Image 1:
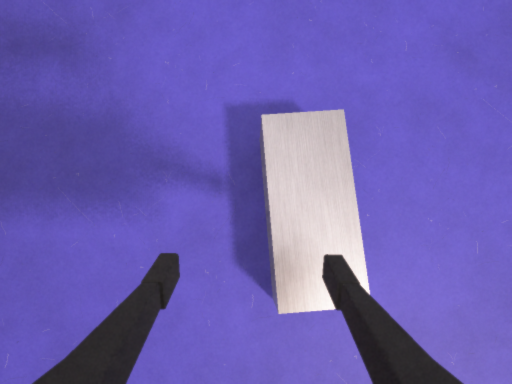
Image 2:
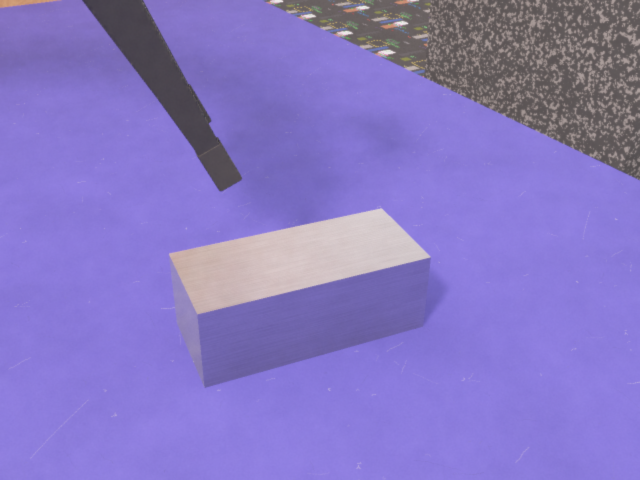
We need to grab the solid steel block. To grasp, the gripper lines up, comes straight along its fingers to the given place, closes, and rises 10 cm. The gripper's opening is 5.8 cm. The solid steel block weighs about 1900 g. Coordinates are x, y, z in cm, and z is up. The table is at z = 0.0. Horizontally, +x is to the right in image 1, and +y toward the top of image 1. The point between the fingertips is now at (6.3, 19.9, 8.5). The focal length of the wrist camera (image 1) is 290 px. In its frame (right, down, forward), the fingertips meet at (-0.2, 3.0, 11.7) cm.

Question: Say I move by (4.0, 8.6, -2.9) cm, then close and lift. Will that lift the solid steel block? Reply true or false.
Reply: false
